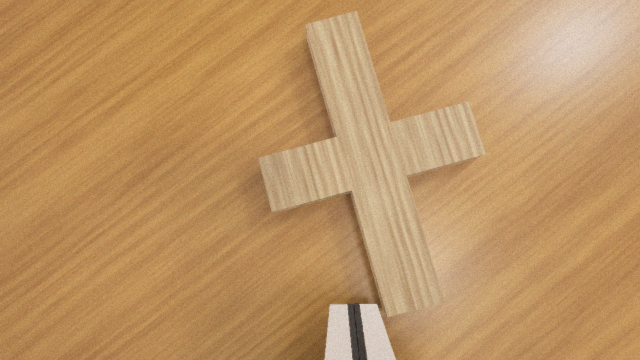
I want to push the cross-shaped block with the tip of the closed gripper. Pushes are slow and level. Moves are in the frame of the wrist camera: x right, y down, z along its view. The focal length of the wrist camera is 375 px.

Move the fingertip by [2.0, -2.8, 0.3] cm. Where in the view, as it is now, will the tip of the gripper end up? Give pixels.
[402, 240]

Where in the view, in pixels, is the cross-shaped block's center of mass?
[369, 158]

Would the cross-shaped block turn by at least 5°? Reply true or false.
true
